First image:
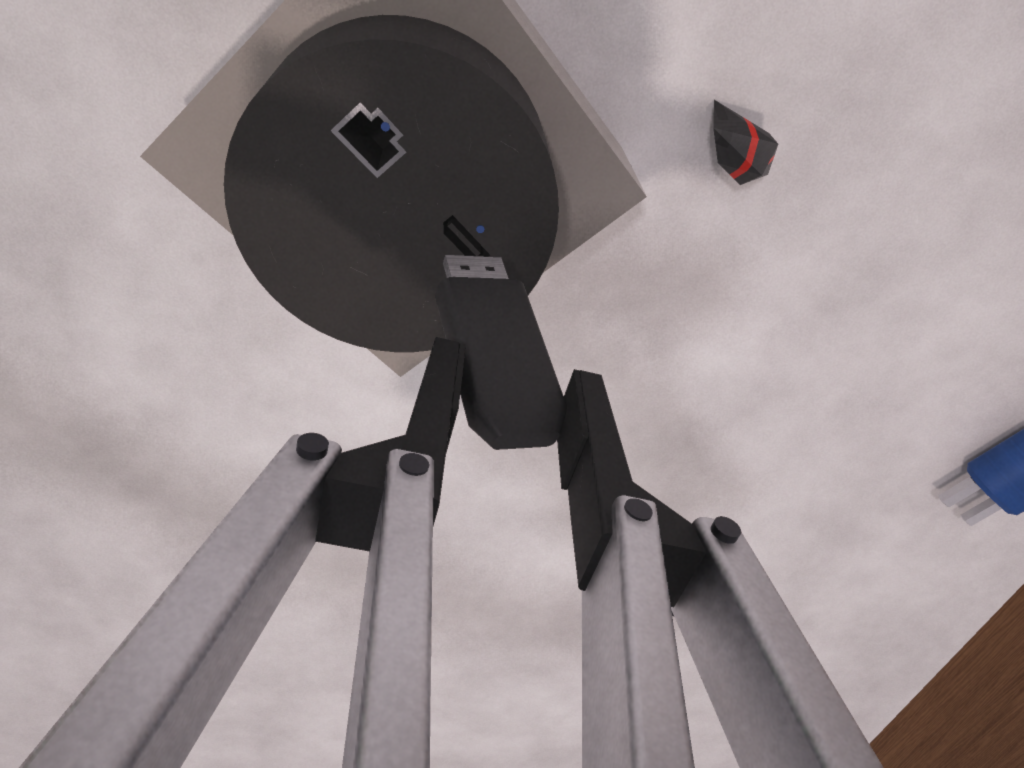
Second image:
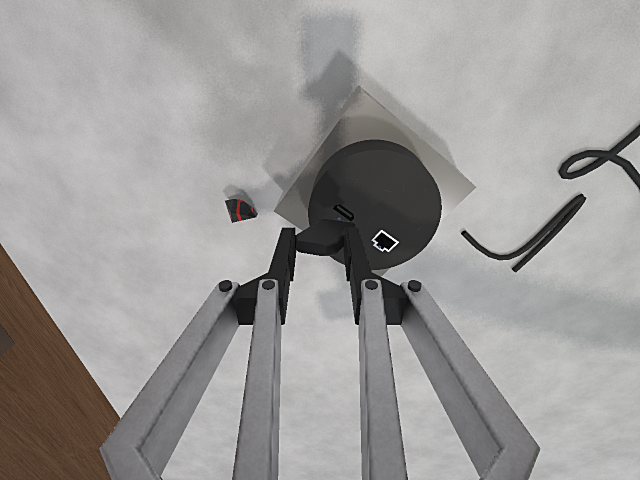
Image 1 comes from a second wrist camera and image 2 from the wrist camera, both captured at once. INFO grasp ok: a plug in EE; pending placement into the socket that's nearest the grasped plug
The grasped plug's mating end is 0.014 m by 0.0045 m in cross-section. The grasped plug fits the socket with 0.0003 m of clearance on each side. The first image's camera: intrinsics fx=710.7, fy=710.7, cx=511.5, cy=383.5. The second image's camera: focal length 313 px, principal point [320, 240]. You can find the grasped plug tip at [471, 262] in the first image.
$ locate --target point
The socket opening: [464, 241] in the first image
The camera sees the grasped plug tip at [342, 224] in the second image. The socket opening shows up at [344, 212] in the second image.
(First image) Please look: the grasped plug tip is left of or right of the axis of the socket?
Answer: Right

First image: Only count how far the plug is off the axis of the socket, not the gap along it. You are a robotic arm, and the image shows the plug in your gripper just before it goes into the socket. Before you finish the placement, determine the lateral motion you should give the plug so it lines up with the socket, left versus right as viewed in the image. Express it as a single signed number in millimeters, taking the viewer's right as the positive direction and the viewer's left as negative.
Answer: -1.6 mm

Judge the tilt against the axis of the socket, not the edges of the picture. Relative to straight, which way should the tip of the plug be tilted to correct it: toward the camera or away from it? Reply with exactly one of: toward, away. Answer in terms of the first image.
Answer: away

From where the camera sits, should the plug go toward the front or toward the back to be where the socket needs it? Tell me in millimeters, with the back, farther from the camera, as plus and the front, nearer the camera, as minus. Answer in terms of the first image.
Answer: +1.1 mm

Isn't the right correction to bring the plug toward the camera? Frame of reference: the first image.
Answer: No

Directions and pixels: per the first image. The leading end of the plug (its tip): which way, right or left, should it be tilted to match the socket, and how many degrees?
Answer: Right, 12°

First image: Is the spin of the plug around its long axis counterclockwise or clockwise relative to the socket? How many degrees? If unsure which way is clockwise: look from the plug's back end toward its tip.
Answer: 36 deg counterclockwise

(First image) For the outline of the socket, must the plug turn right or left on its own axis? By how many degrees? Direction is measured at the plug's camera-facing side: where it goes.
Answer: 36 deg right
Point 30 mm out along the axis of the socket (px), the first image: [464, 302]
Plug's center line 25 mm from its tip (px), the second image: [328, 234]
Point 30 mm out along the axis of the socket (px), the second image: [344, 235]
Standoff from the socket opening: 13.5 mm
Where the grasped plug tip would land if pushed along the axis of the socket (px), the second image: [342, 214]
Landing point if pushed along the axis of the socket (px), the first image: [470, 237]

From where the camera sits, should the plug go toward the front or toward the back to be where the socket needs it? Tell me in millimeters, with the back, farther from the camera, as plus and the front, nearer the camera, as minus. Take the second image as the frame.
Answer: -1.4 mm

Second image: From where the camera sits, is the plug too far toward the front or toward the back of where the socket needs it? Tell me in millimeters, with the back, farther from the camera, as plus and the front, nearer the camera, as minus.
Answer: +1.4 mm

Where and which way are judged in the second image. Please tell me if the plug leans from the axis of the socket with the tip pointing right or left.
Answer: Right

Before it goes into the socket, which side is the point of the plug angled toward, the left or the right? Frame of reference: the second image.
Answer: It's angled toward the right.
